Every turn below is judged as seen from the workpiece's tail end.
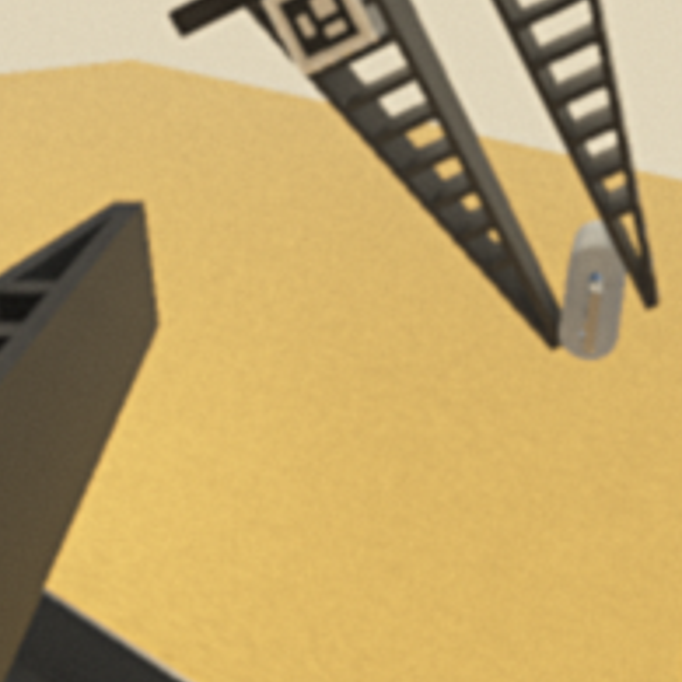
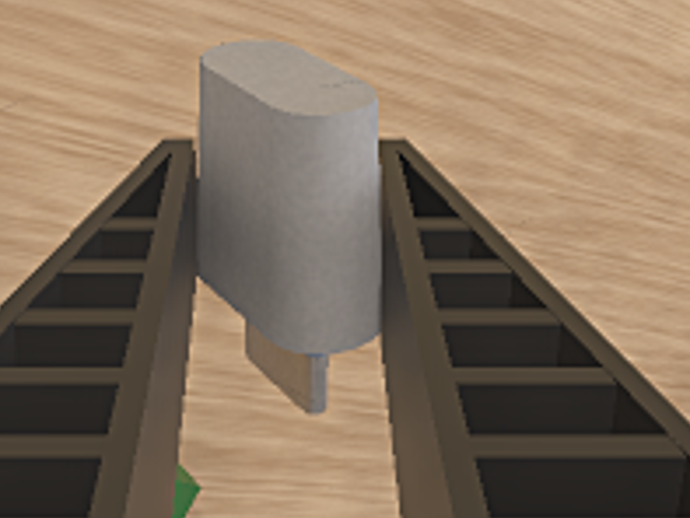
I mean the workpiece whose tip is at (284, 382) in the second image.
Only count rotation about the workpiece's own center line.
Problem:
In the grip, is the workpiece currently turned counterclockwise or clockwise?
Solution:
Counterclockwise

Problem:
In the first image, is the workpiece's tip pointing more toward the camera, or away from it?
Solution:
Toward
